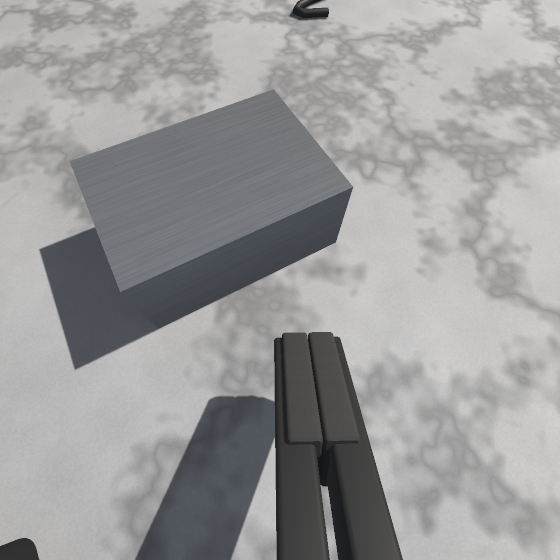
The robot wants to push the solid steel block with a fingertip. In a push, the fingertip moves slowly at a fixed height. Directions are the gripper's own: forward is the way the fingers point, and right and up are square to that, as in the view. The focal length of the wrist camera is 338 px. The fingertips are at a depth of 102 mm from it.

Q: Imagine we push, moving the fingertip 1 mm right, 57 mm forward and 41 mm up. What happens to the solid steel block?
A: It slides, and turns counterclockwise by about 30° (seen from above).

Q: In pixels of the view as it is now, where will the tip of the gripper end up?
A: (300, 173)

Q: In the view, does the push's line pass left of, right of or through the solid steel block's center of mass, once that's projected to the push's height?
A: Right of it

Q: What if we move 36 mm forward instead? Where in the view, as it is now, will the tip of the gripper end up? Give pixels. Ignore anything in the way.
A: (298, 292)
